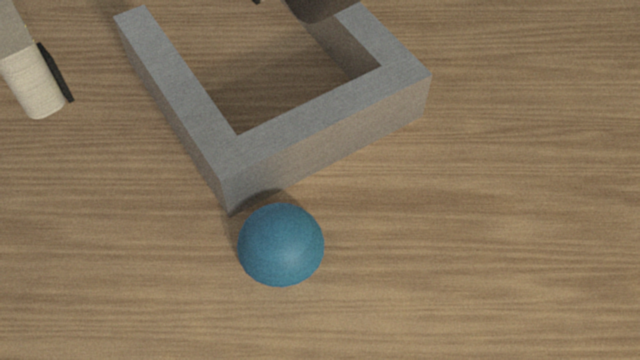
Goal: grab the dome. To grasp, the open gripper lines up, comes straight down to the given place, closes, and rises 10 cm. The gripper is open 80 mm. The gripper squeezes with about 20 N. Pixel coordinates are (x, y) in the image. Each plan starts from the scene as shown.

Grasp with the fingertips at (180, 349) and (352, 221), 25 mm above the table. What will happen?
The fingers miss it, and close on air.

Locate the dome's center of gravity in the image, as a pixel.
(280, 238)

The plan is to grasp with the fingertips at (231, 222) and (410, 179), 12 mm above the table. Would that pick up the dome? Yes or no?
No
